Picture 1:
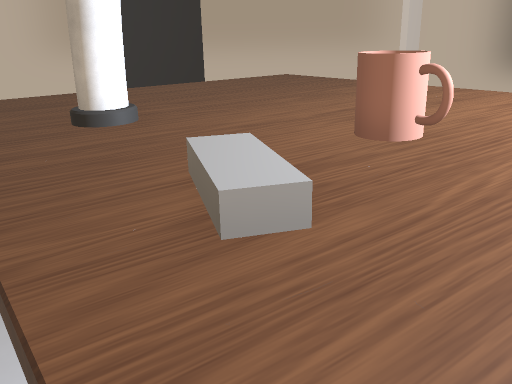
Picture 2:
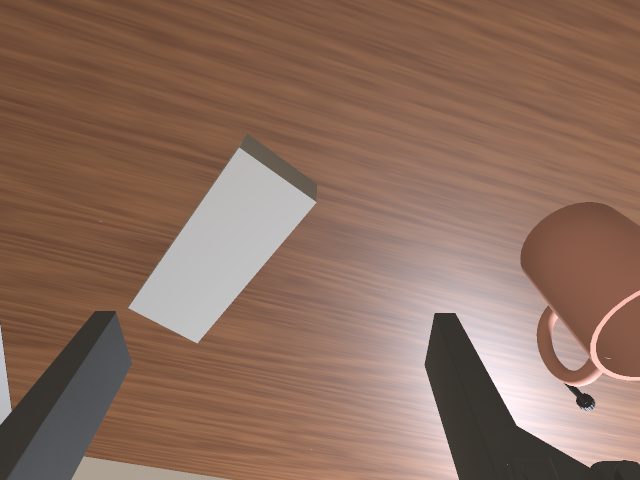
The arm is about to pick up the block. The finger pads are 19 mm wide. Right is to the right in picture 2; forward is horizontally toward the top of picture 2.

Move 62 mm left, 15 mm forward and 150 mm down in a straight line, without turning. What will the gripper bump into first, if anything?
Nothing
